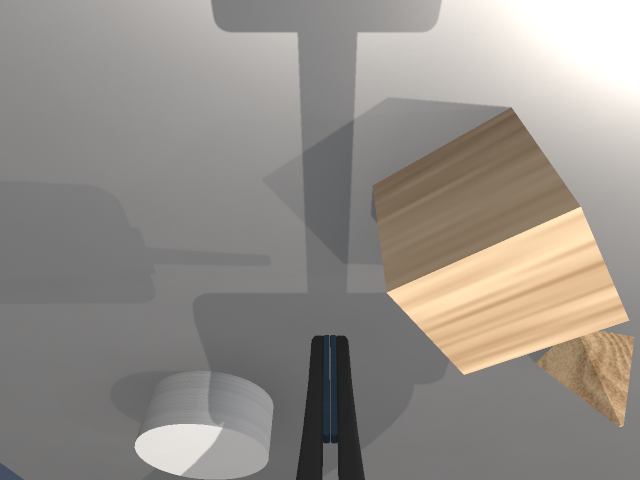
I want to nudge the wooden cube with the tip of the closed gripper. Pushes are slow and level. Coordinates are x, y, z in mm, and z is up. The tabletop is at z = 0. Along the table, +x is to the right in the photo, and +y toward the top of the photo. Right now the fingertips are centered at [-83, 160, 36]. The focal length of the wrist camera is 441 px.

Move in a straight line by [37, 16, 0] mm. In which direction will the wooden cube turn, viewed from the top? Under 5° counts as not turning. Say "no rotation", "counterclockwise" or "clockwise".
counterclockwise

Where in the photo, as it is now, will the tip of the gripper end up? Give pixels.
[452, 310]

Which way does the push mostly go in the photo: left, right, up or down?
right
